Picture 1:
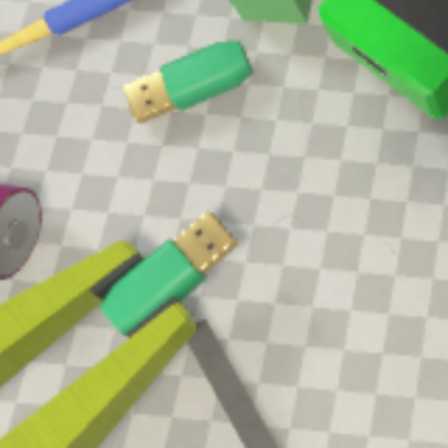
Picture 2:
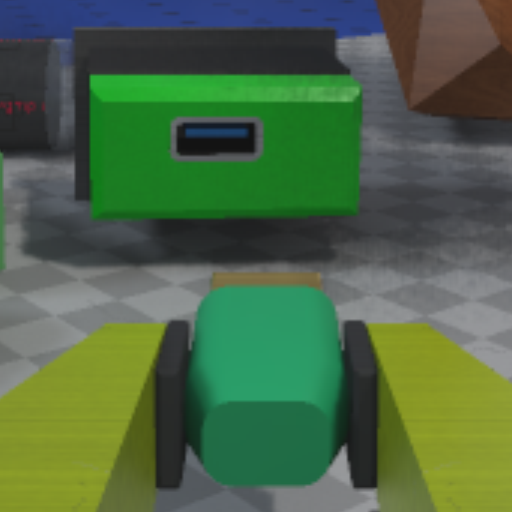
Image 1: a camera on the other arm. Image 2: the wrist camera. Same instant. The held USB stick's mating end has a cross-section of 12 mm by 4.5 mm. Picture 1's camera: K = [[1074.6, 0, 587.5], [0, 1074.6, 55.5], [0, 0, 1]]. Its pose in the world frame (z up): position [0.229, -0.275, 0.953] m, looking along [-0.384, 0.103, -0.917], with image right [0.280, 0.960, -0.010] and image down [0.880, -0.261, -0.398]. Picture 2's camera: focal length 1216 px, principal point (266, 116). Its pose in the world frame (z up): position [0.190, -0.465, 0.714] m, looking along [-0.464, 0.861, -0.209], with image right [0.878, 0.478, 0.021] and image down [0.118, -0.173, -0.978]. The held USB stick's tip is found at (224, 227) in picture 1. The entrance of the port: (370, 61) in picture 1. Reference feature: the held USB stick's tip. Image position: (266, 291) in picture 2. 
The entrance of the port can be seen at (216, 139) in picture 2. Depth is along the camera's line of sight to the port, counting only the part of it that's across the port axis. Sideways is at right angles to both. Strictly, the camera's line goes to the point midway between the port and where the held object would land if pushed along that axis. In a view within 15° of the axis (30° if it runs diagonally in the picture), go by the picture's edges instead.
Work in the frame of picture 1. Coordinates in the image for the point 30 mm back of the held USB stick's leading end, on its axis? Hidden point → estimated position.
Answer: (133, 305)
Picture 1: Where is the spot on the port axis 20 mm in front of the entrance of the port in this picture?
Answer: (322, 113)
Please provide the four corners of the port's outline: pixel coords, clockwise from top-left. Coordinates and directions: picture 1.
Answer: (351, 45), (384, 70), (388, 77), (355, 52)
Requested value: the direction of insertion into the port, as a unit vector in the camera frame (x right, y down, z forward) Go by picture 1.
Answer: [0.61, -0.73, 0.31]
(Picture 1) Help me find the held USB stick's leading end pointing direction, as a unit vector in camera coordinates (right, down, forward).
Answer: [0.71, -0.65, 0.27]
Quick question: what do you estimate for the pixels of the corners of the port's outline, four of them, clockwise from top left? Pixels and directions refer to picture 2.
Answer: (176, 123), (256, 122), (256, 154), (176, 155)
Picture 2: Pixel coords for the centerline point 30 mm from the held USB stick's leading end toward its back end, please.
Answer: (266, 411)
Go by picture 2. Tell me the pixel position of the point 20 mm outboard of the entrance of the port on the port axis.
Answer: (229, 170)
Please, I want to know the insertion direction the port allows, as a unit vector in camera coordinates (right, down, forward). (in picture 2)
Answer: [-0.13, -0.21, 0.97]
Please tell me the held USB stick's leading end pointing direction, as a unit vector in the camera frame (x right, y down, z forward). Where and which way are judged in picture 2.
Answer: [0.00, -0.21, 0.98]
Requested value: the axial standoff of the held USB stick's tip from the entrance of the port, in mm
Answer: 60.1 mm
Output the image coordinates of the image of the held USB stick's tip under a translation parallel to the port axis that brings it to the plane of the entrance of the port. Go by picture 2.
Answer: (216, 159)
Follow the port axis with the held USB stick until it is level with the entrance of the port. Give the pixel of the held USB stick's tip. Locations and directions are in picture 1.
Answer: (372, 65)
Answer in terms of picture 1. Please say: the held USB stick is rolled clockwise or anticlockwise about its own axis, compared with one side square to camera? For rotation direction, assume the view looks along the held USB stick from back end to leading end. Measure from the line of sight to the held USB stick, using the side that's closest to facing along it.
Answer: Anticlockwise
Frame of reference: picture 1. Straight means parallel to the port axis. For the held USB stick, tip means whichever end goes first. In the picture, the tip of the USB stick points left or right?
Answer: right
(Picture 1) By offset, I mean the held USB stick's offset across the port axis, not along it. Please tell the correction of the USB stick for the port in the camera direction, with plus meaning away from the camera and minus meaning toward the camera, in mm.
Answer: -3.0 mm
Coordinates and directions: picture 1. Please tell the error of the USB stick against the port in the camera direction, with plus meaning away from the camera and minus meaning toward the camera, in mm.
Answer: +3.0 mm
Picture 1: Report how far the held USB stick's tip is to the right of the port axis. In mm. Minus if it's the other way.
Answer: +1.4
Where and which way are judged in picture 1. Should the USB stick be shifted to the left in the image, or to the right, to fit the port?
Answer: It should be shifted to the left.
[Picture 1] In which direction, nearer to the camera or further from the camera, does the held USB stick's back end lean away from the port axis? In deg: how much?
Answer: Further, 3 degrees
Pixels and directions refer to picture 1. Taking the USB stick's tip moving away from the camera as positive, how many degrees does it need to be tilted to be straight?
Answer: 3°
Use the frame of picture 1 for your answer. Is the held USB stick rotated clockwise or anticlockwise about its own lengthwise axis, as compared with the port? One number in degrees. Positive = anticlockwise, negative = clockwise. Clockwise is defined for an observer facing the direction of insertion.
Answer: +1
